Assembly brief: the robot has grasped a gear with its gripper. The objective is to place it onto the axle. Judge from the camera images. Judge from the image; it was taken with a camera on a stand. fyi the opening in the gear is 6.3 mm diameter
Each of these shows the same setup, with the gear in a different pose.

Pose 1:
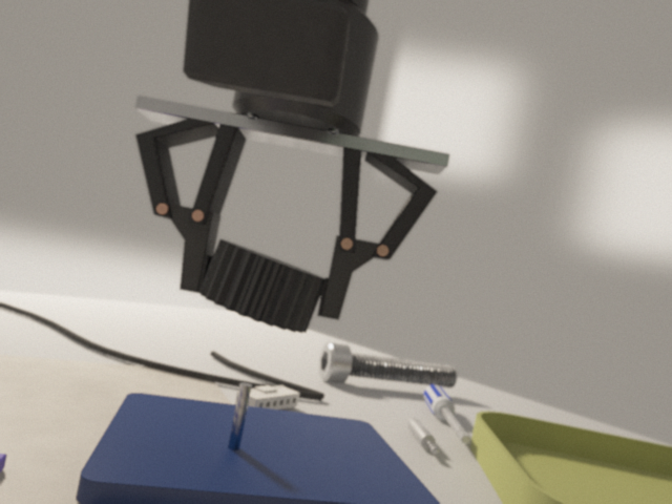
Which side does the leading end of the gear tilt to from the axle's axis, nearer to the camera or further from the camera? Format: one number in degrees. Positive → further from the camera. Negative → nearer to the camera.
2
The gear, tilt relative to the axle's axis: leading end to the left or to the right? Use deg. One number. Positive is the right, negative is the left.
-10
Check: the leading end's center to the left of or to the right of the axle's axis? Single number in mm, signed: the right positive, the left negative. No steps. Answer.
-2.6

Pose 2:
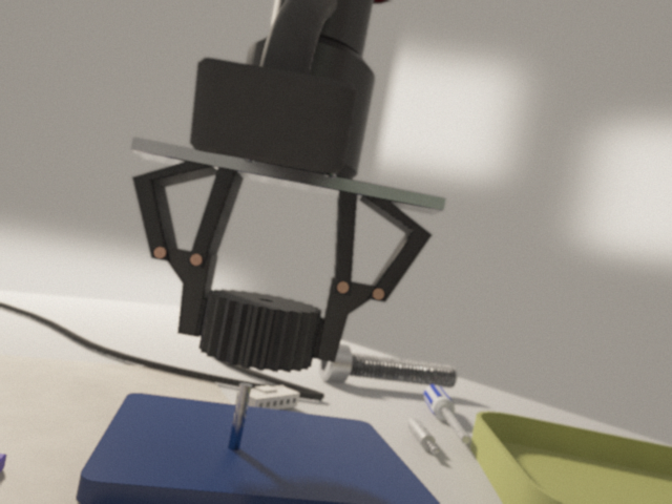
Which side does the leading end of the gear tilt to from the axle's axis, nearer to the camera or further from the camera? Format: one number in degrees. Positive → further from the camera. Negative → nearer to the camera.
2
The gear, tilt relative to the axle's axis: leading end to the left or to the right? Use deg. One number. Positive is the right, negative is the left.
0
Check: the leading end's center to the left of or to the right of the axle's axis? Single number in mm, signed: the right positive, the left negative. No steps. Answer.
1.8

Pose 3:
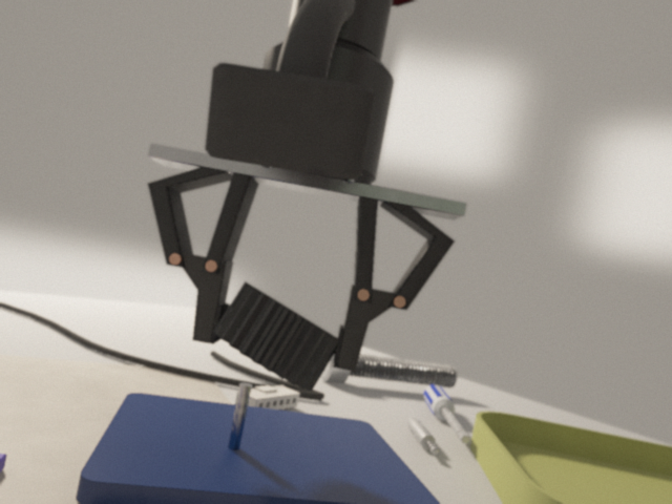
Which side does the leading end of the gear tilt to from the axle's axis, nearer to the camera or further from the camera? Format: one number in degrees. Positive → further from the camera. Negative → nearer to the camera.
-4
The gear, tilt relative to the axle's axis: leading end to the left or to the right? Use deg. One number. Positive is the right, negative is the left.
-21
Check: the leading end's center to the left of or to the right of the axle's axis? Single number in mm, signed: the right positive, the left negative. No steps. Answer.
5.1

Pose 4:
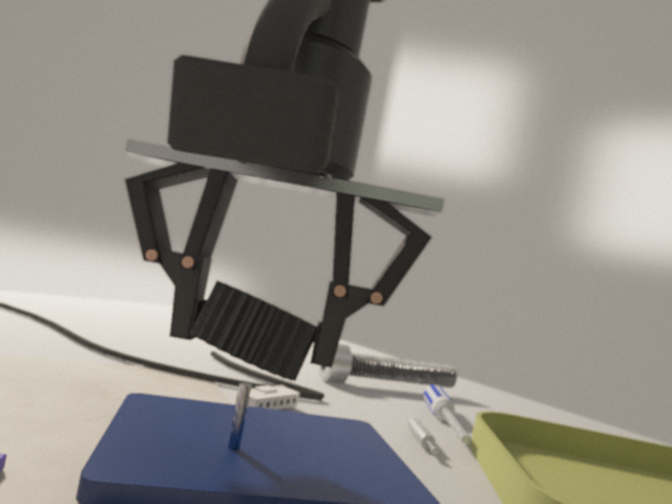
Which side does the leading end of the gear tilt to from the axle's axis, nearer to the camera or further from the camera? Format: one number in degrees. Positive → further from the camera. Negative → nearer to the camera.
-7
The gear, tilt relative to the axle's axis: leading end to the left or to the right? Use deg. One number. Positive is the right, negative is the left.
-15
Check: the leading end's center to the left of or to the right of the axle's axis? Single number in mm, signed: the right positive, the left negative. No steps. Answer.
-3.2

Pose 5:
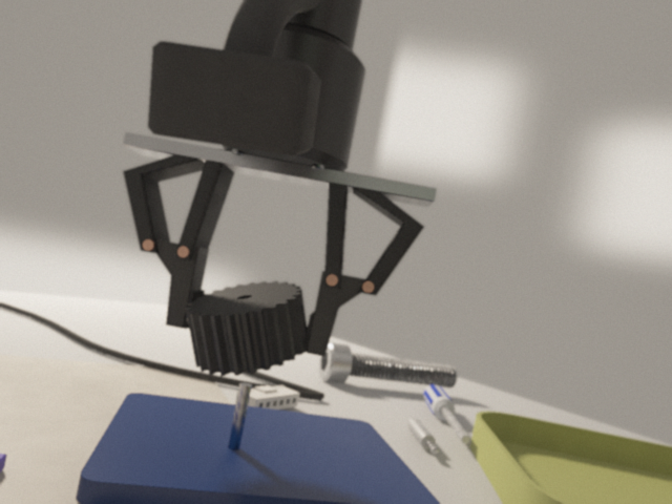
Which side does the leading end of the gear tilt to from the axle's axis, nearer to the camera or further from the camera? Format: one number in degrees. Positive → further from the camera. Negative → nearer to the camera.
12
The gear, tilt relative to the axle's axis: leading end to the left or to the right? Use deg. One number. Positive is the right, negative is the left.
19
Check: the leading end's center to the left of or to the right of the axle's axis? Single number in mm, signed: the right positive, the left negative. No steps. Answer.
0.2
